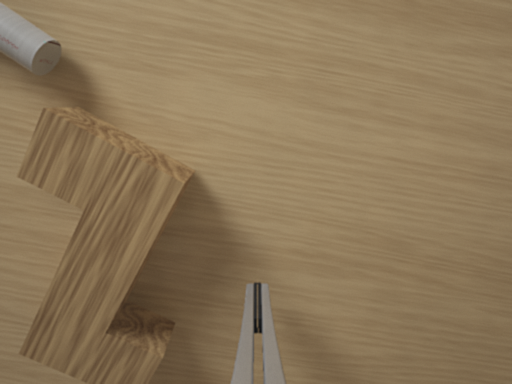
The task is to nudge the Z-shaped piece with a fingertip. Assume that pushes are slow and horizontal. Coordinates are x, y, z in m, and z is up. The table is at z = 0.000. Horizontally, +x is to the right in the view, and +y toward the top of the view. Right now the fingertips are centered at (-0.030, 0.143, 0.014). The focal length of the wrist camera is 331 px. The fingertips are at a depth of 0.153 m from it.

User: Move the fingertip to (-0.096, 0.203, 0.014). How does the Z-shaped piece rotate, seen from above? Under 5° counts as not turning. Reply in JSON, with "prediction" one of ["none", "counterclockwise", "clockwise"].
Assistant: {"prediction": "counterclockwise"}
